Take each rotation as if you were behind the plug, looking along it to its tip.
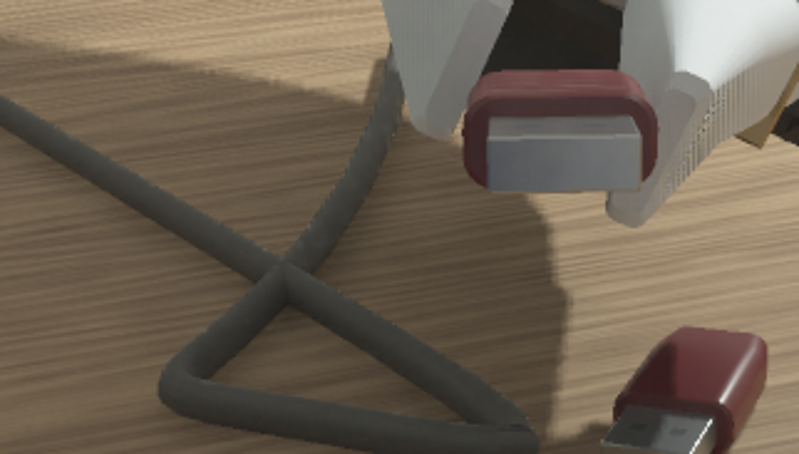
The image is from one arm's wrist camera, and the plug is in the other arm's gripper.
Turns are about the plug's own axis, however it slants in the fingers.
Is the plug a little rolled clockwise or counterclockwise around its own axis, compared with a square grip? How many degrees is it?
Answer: 25.3 degrees clockwise
